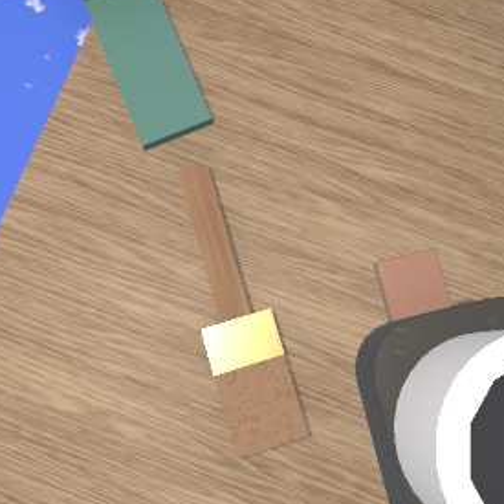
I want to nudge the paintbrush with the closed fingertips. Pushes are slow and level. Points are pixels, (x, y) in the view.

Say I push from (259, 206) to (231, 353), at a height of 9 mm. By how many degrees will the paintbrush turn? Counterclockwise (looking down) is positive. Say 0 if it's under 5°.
0
